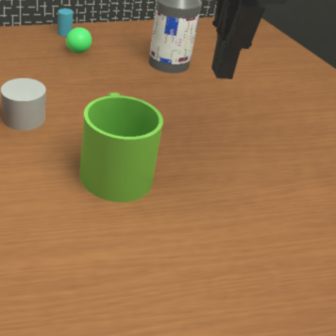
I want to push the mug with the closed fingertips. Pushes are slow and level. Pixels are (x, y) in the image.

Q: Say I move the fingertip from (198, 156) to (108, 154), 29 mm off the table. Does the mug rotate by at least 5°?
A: Yes
